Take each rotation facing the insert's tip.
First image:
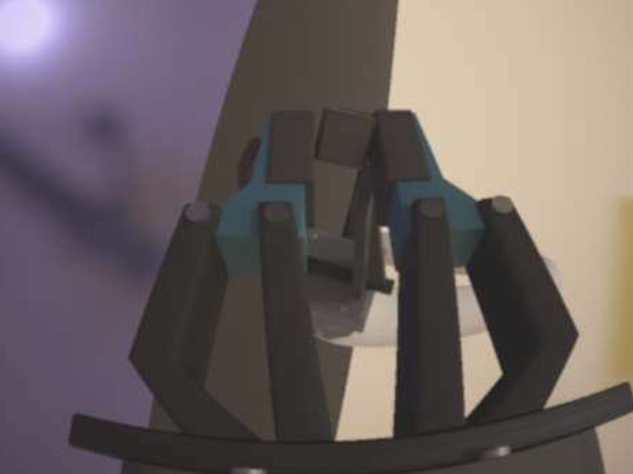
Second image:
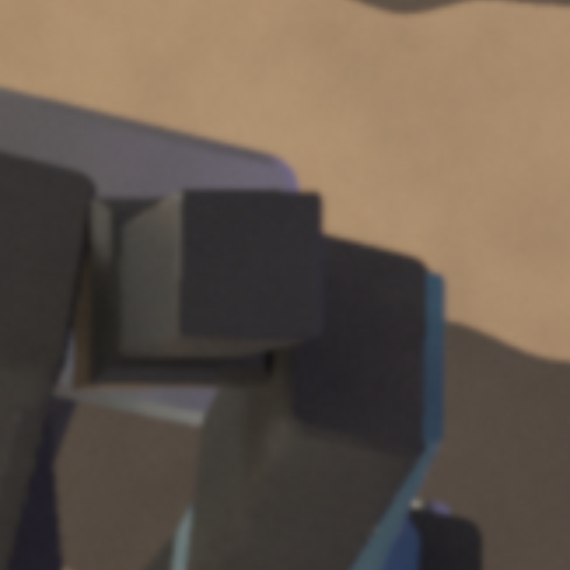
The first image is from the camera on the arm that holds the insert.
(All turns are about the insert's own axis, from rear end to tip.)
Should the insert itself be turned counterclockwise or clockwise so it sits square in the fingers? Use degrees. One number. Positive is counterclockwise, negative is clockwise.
-13
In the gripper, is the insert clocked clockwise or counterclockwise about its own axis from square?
counterclockwise
